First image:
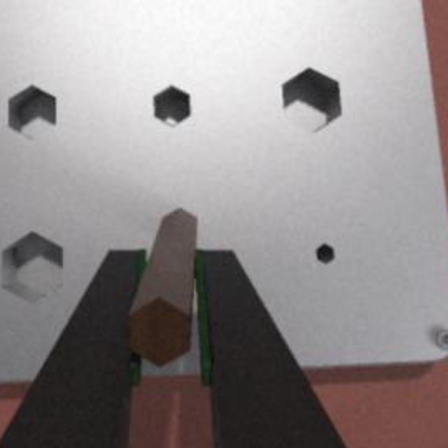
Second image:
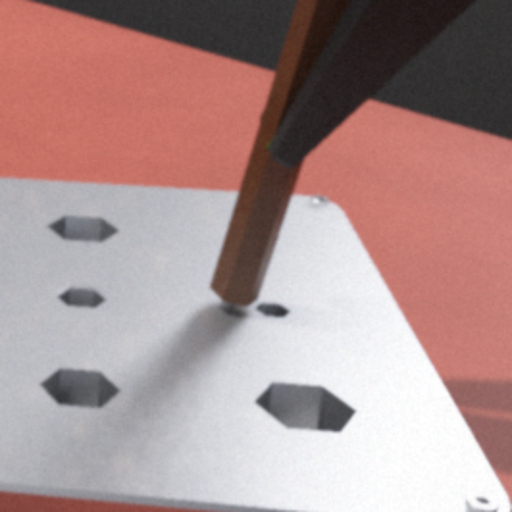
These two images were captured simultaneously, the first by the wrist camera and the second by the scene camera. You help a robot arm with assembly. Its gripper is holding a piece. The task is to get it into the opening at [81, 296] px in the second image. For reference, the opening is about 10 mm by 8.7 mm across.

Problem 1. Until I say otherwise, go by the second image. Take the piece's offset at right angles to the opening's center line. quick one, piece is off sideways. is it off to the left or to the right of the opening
to the right
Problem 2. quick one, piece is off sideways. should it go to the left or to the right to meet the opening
to the left
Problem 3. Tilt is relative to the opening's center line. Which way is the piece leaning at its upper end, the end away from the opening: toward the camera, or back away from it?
Toward the camera
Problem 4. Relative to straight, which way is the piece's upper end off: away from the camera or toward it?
Its upper end is off toward the camera.
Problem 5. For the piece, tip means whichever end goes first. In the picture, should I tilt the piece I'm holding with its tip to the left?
No
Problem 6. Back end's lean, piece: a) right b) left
a
